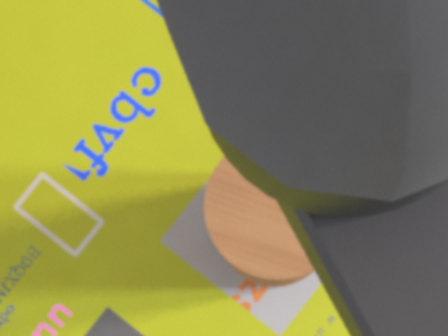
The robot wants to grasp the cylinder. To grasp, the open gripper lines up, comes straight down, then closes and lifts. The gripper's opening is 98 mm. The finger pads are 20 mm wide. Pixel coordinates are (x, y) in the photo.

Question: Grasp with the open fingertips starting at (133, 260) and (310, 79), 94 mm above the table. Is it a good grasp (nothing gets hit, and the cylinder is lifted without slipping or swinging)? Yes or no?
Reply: No
